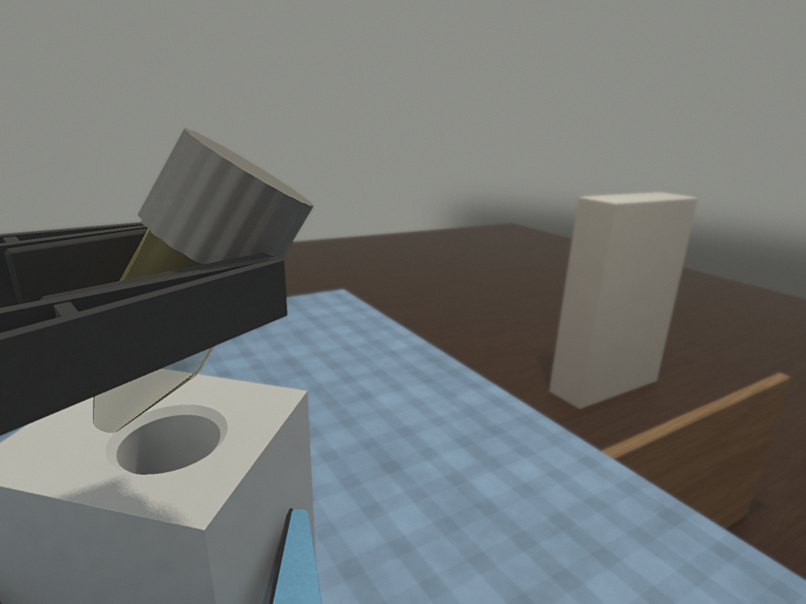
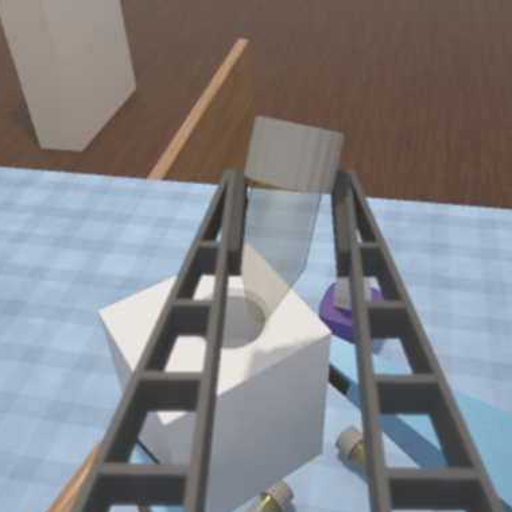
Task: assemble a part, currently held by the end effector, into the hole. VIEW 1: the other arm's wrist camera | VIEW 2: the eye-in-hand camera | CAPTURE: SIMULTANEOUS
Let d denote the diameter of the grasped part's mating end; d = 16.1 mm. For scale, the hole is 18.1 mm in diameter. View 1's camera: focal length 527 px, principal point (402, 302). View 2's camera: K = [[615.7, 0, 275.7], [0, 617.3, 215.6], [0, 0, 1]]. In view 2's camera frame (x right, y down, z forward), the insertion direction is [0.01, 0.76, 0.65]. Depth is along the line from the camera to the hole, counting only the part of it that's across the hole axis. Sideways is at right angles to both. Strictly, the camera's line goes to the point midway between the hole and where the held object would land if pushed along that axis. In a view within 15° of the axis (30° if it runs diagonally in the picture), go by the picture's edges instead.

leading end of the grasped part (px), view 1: (106, 424)
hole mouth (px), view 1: (168, 436)
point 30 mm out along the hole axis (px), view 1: (142, 286)
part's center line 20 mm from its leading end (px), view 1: (167, 317)
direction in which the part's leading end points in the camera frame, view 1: [-0.53, 0.83, 0.14]
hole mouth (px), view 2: (230, 317)
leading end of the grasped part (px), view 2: (258, 319)
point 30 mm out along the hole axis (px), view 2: (223, 230)
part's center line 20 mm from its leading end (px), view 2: (276, 237)
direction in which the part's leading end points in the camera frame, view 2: [-0.21, 0.97, 0.16]
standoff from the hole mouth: 12.0 mm
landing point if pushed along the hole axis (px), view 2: (259, 351)
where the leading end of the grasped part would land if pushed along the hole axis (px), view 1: (120, 485)
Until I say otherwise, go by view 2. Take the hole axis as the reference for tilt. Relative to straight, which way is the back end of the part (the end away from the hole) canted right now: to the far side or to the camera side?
Far side
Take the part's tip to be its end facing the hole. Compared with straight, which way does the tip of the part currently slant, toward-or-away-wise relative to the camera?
Toward the camera
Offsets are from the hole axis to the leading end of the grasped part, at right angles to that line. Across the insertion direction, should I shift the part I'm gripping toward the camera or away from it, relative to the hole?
I should shift it away from the camera.
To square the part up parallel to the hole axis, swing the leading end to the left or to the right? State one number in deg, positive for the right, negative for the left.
+15
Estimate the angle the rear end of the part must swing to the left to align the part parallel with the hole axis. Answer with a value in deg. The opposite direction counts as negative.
+15
